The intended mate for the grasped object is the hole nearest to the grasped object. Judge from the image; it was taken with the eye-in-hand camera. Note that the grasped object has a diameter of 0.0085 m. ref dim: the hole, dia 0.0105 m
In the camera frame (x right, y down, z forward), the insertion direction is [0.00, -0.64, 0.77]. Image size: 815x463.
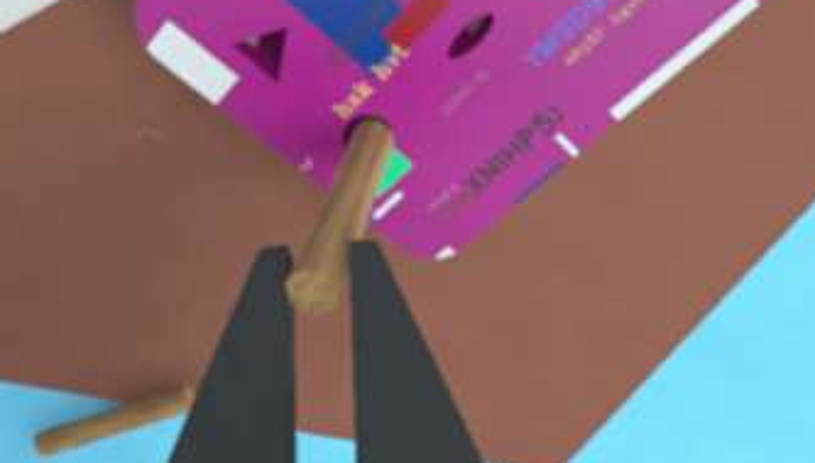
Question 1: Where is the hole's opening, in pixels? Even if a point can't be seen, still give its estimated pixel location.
(367, 138)
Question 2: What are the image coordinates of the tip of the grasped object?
(373, 140)
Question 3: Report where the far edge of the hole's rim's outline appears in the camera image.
(368, 160)
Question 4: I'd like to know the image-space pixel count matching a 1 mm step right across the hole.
4.9
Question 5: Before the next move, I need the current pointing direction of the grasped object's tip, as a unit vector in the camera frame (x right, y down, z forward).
[0.20, -0.63, 0.75]
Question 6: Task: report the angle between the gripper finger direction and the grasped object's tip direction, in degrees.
29
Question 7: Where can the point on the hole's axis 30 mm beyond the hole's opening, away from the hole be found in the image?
(369, 217)
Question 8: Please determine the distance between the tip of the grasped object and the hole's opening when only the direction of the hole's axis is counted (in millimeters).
1.0
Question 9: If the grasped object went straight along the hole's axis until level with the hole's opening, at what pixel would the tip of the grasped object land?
(373, 137)
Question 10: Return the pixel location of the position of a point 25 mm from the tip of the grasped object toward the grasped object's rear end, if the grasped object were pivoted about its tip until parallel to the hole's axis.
(375, 205)
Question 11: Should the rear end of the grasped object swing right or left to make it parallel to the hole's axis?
right
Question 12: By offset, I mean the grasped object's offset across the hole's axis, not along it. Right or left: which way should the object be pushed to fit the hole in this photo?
It should be pushed to the left.
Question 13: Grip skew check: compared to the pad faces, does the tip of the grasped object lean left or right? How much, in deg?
12° right
